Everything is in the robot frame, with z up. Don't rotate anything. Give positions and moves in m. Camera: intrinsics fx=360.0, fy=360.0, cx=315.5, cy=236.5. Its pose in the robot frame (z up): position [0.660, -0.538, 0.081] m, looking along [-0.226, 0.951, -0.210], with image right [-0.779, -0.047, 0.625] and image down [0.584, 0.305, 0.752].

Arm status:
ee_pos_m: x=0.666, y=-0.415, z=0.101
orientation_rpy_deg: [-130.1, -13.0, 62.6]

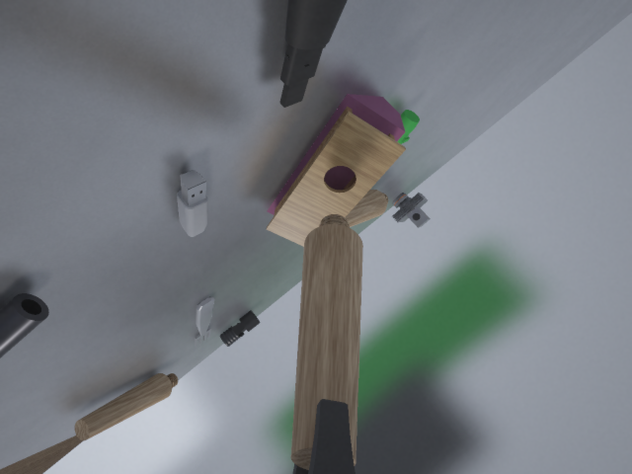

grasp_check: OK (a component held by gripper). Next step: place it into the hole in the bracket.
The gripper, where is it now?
x=0.666, y=-0.415, z=0.101
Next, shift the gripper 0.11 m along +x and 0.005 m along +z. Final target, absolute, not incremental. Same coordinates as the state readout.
x=0.776, y=-0.415, z=0.106
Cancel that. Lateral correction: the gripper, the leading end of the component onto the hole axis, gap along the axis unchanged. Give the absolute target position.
x=0.660, y=-0.428, z=0.097
